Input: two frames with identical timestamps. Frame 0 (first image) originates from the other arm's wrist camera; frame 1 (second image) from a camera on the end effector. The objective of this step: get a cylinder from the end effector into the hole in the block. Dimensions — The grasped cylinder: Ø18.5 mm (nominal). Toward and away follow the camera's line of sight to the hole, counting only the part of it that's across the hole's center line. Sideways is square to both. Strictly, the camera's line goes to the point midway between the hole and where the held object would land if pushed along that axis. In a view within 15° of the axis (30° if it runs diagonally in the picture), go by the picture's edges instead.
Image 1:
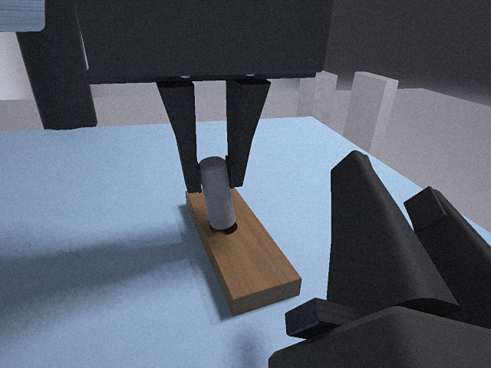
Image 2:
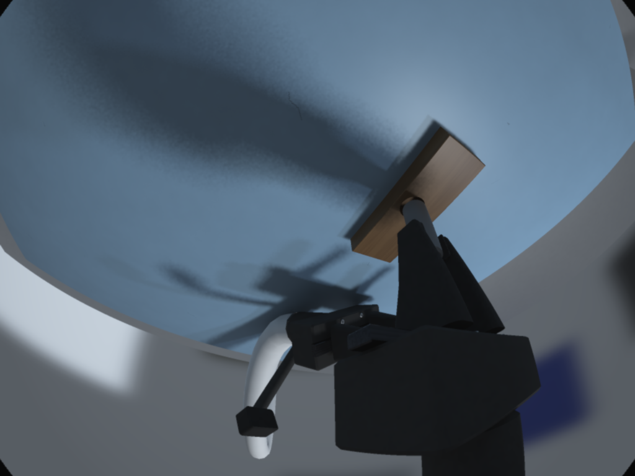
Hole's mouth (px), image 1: (223, 226)
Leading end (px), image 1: (223, 222)
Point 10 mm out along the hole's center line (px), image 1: (223, 215)
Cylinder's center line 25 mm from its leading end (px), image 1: (217, 194)
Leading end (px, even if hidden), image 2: (414, 208)
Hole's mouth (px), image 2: (412, 207)
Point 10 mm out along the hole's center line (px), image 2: (416, 216)
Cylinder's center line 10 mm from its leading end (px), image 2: (416, 217)
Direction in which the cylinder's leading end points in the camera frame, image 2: [0.11, -0.67, 0.73]
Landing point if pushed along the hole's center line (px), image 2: (413, 206)
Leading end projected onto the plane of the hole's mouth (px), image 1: (223, 225)
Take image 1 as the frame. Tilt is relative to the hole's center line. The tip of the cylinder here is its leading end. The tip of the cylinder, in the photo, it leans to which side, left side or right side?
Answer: right
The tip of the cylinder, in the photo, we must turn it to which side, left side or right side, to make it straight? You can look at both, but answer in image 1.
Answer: left
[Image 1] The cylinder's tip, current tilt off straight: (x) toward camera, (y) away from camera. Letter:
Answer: y
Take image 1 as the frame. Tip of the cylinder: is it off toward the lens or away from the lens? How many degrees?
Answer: Away from the lens, 2°
